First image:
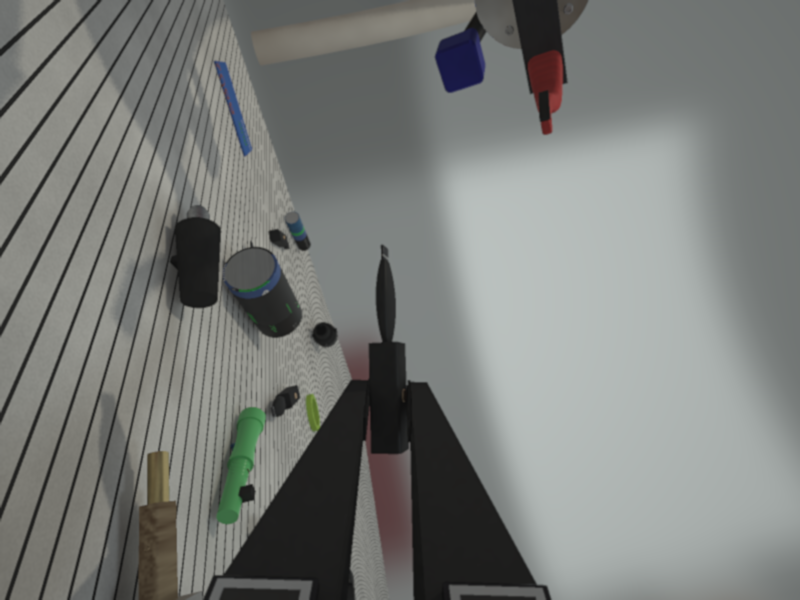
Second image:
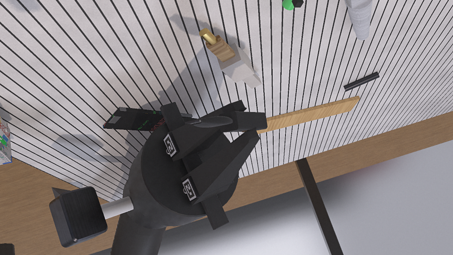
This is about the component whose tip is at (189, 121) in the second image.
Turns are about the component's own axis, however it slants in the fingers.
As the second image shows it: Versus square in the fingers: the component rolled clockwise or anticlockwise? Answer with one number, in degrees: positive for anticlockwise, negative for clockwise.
-17

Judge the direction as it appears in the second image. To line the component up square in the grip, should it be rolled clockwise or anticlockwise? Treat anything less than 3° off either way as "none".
Anticlockwise

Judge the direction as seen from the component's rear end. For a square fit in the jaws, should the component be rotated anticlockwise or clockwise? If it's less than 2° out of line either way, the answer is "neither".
Clockwise
